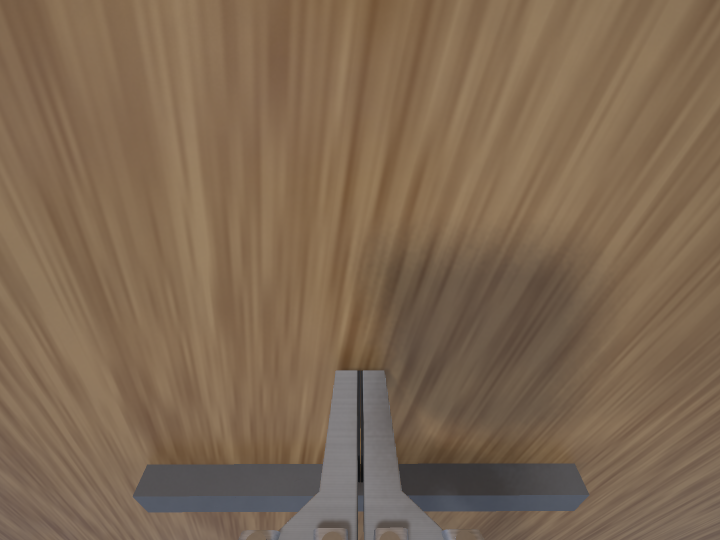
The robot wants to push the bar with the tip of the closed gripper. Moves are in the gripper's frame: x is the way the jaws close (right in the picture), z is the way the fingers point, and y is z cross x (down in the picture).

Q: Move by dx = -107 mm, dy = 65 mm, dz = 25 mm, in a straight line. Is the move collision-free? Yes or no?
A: No

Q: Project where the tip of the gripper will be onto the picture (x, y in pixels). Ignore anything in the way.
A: (139, 422)
